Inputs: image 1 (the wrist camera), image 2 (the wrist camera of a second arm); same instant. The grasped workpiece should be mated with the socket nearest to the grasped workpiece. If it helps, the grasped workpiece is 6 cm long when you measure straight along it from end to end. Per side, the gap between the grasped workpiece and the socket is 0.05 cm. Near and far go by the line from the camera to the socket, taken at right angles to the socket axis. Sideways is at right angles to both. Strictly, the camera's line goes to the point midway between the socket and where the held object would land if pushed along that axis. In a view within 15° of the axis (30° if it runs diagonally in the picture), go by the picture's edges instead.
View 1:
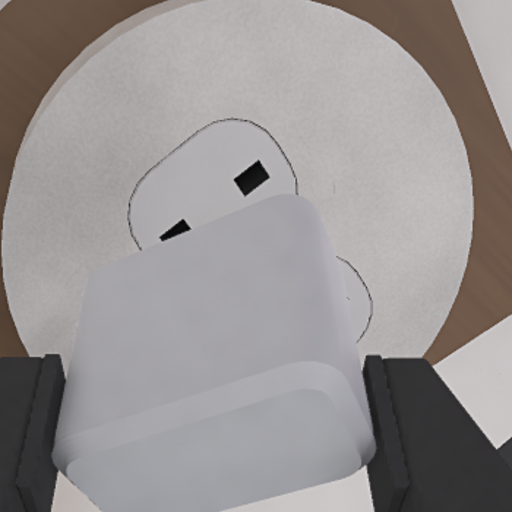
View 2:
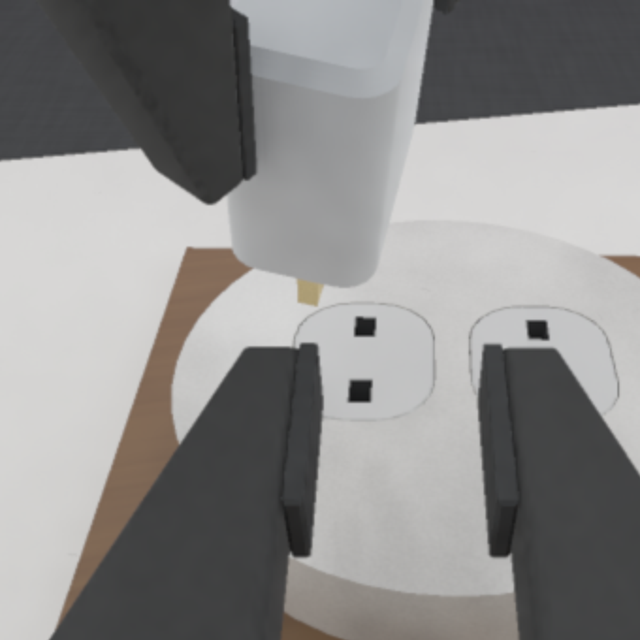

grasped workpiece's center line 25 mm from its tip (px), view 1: (213, 310)
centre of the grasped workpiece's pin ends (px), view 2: (324, 250)
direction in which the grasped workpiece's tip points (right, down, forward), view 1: [0.00, -0.76, 0.65]
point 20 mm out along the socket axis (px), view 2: (360, 284)

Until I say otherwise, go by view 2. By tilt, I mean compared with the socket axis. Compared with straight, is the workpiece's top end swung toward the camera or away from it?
The top end is swung toward the camera.

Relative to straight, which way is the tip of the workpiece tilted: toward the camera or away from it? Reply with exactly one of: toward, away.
away

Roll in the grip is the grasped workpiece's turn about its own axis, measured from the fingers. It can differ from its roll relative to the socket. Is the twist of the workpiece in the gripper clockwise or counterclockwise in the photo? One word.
counterclockwise

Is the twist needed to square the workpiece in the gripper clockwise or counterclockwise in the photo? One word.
clockwise
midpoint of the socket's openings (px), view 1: (214, 207)
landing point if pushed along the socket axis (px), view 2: (331, 361)
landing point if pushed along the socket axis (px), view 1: (192, 188)
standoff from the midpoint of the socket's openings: 29 mm
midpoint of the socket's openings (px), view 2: (362, 357)
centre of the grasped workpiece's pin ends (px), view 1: (213, 229)

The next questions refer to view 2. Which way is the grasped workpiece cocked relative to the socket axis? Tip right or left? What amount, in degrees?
4 deg left

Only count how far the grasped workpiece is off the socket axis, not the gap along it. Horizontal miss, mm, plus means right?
-7 mm

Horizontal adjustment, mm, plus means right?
7 mm
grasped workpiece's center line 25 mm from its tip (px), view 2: (328, 155)

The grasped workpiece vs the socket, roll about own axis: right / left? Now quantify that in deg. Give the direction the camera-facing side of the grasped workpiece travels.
9 deg left

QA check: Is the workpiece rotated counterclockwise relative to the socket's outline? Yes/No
No
